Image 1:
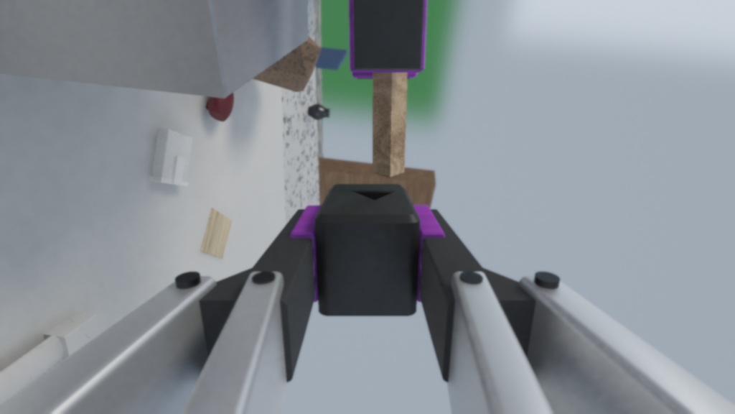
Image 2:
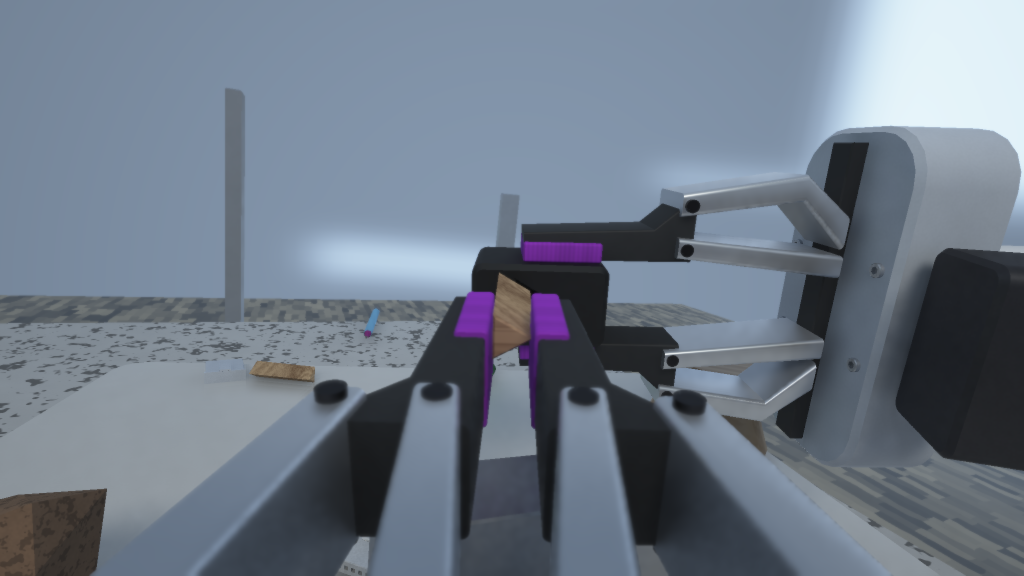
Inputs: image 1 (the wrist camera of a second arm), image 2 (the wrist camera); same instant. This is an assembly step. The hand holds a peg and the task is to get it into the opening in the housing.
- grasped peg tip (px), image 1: (388, 174)
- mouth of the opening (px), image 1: (374, 193)
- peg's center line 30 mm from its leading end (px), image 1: (390, 86)
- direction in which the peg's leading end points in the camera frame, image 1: [0.00, 0.97, 0.26]
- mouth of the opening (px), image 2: (527, 301)
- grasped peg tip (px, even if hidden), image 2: (509, 290)
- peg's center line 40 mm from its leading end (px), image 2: (506, 335)
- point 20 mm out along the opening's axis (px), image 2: (528, 321)
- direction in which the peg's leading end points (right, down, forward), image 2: [0.01, -0.28, 0.96]
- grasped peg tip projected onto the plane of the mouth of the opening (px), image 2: (509, 285)
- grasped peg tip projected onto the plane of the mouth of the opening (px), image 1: (388, 189)
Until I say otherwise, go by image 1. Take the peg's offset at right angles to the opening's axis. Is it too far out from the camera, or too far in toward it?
Too far out from the camera, 6.5 mm.
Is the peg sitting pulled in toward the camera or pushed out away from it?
Pushed out away from the camera, 6.5 mm.
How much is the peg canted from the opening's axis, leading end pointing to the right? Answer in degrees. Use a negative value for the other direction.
0
